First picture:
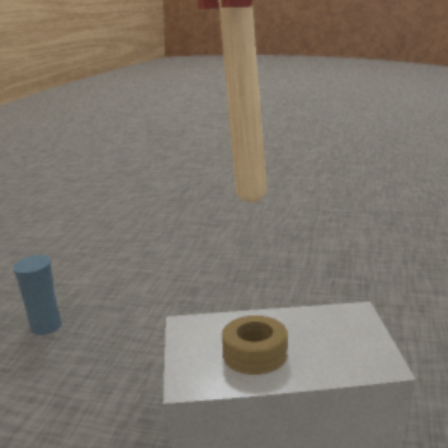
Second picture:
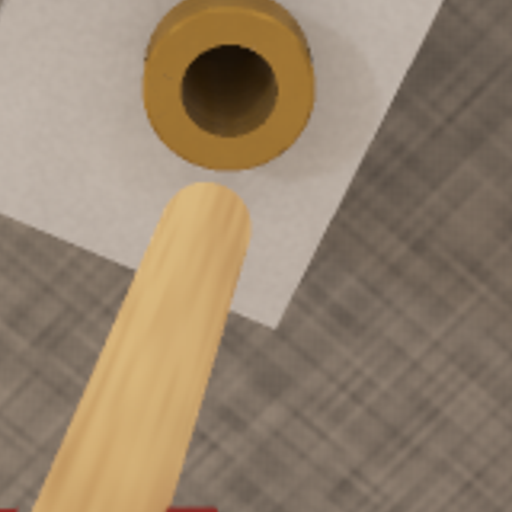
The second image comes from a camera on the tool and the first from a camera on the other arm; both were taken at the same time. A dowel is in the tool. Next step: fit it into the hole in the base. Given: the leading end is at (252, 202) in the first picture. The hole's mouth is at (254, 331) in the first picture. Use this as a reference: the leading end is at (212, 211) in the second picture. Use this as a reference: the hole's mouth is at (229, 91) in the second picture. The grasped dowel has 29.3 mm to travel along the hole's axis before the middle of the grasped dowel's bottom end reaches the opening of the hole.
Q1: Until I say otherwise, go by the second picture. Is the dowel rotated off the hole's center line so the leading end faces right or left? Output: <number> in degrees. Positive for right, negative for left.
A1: 8
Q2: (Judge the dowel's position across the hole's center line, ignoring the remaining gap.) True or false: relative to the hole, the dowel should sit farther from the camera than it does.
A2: True
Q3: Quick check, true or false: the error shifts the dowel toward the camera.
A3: True
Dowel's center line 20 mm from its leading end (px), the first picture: (243, 101)
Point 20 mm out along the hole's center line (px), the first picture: (253, 248)
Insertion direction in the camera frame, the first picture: [-0.01, 0.85, 0.53]
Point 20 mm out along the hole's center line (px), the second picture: (233, 176)
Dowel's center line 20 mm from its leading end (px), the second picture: (164, 340)
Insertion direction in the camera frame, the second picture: [-0.04, -0.23, 0.97]
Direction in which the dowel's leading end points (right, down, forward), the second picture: [0.10, -0.23, 0.97]
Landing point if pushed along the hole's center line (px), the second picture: (209, 80)
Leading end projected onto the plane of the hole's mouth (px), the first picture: (254, 326)
